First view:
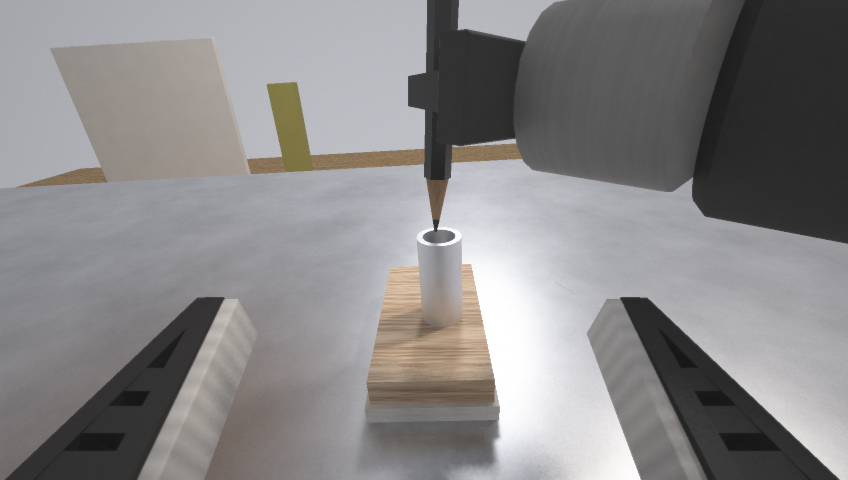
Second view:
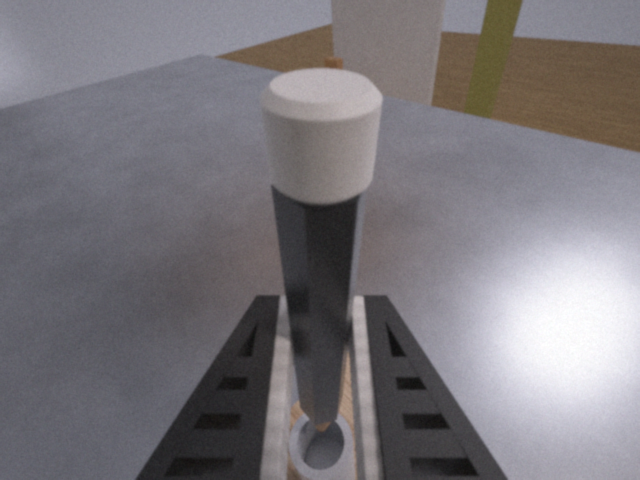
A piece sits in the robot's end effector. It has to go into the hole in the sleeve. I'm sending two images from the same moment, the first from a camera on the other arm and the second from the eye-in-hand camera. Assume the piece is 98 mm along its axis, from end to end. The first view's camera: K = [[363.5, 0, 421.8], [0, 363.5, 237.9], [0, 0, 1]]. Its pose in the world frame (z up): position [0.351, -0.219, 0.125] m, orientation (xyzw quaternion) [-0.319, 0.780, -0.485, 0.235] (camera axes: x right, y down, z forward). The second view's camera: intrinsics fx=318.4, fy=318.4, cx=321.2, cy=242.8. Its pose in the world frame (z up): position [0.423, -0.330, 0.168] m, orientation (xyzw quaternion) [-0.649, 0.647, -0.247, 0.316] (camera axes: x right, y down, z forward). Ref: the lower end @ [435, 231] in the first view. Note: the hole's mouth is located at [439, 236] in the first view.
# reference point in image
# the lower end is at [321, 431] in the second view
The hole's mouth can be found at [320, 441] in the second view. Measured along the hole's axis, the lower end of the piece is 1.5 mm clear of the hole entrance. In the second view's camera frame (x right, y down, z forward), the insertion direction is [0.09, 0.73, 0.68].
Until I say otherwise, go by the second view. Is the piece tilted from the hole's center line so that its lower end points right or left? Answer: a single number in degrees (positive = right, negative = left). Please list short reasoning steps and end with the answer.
Lower end at [321, 431]
50 mm back along its center line: [321, 350]
If it were straight, that would be at [298, 347]
The difference has a component of 20.7 px right
At about 5.21 px/mm, that's 20.7 / 5.21 = 4.0 mm
Its upper end leans asin(4.0 / 50) = 5° that way, so its lower end points left
Answer: -5

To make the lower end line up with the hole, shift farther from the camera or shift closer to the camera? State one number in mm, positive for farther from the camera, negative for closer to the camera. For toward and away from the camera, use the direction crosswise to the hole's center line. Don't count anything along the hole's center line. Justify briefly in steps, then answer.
The second view: lower end at [321, 431], hole at [320, 441]
The first view: lower end at [435, 231], hole at [439, 236]
Let g be the gap along the axis, d the offset away from the second view's camera, and s the offset to the right in the second view
s ≈ 1.0 mm
In the second view it looks 2.3 mm out along the axis: 0.28 g + 0.96 d - 0.02 s = 2.3
In the first view it looks 2.1 mm out along the axis: 0.91 g + 0.18 d + 0.38 s = 2.1
Solving: g = 1.5 mm, d = 2.0 mm
Answer: -2.0

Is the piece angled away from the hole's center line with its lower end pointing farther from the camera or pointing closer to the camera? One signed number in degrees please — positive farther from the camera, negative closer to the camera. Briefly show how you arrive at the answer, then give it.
Lower end at [321, 431]
50 mm back along its center line: [321, 350]
If it were straight, that would be at [298, 347]
The difference has a component of 10.0 px closer to the camera
At about 4.7 px/mm, that's 10.0 / 4.7 = 2.1 mm
Its upper end leans asin(2.1 / 50) = 2° that way, so its lower end points farther from the camera
Answer: 2
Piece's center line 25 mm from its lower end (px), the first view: [437, 173]
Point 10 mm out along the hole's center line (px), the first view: [438, 214]
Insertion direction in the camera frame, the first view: [0.06, 0.91, 0.42]
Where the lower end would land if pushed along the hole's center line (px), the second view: [321, 433]
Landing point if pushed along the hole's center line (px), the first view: [435, 234]

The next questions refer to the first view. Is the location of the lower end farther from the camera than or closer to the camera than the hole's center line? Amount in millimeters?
1.8 mm farther

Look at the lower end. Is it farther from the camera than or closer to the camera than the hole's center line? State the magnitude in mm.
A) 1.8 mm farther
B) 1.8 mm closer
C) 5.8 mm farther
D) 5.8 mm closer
A
